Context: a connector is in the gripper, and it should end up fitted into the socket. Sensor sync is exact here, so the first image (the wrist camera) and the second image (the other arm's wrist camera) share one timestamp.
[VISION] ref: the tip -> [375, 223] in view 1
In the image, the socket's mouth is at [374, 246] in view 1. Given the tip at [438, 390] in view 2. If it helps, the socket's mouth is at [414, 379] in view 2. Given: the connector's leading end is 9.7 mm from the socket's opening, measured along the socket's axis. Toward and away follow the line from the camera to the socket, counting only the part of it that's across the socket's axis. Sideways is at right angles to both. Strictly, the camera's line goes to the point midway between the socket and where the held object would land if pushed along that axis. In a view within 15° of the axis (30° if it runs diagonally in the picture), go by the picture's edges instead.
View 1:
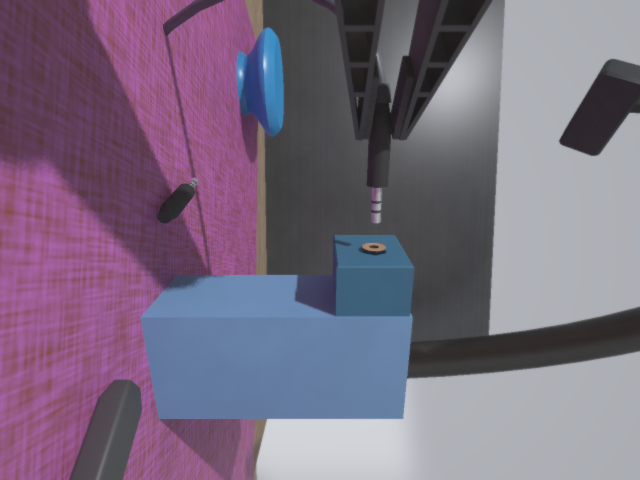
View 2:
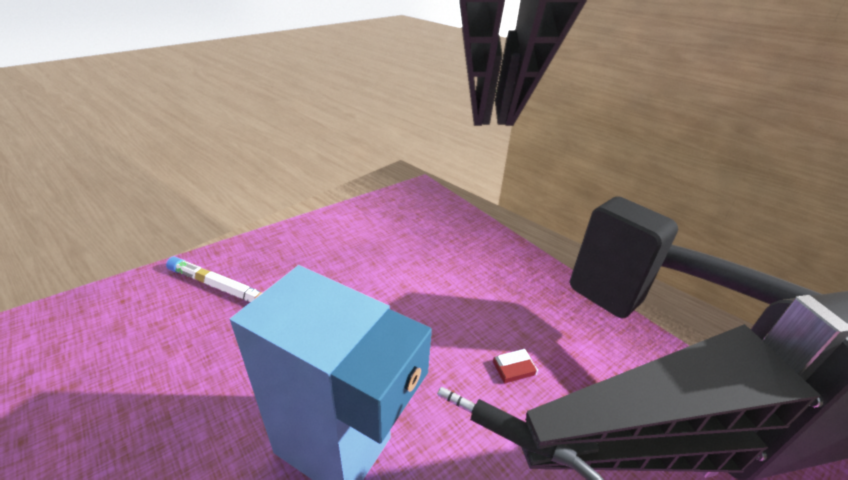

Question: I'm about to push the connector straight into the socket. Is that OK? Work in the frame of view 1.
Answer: Yes. It's lined up and straight, so push it straight in.
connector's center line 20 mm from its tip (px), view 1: [378, 168]
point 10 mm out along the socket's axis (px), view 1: [375, 221]
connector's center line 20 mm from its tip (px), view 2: [491, 417]
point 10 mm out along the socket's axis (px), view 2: [439, 392]
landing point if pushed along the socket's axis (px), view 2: [415, 378]
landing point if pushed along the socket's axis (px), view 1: [374, 247]
